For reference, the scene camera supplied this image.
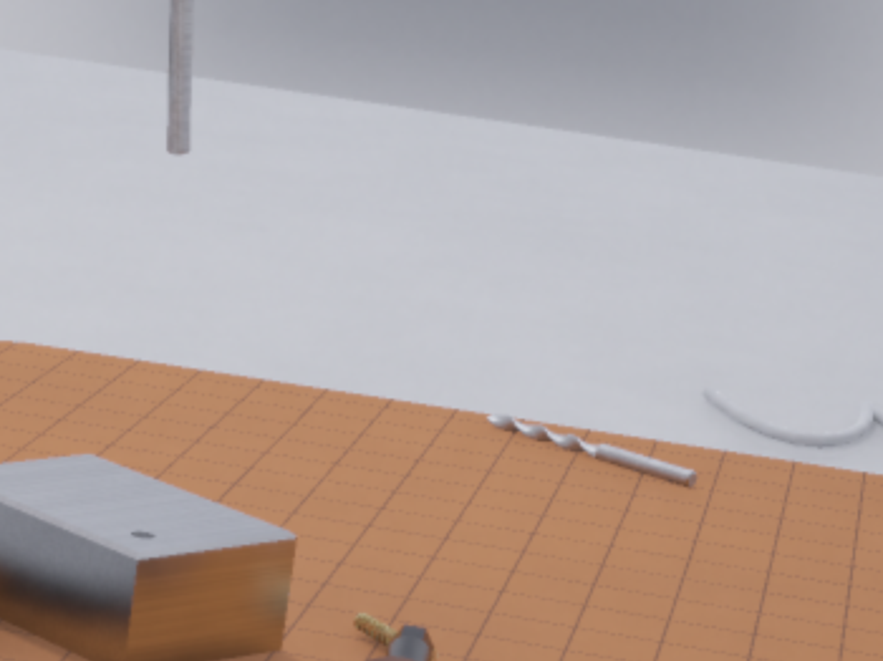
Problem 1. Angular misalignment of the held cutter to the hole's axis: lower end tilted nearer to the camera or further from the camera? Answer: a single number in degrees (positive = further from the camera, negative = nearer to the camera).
2
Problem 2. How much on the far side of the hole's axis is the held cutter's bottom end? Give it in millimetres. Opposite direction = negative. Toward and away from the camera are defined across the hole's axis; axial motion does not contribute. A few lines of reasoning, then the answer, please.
Lower end at (178, 153), hole at (142, 535)
Gap along the axis ≈ 78.2 mm
Pushed straight in, it lands at (132, 532)
Its miss has a component of 1.1 px further from the camera
Scale that way ≈ 1.29 px/mm
Offset = 1.1 / 1.29 = 0.9 mm
Final answer: 0.9
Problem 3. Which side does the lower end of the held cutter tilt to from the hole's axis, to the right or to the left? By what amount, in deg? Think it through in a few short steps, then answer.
Lower end at (178, 153)
20 mm back along its center line: (180, 50)
If it were straight, that would be at (190, 50)
The difference has a component of 9.8 px to the left
At about 5.13 px/mm, that's 9.8 / 5.13 = 1.9 mm
Its tail end leans asin(1.9 / 20) = 5° that way, so its lower end points to the right
Final answer: right, 5°
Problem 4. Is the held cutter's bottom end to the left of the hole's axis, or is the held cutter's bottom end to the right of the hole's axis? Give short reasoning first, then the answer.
Lower end at (178, 153), hole at (142, 535)
Gap along the axis ≈ 78.2 mm
Pushed straight in, it lands at (132, 532)
Its miss has a component of 10.4 px to the left
Scale that way ≈ 4.84 px/mm
Offset = 10.4 / 4.84 = 2.1 mm
Final answer: left
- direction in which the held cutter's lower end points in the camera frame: [0.02, 0.92, 0.38]
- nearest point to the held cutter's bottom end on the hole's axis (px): (189, 154)
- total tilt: 6°
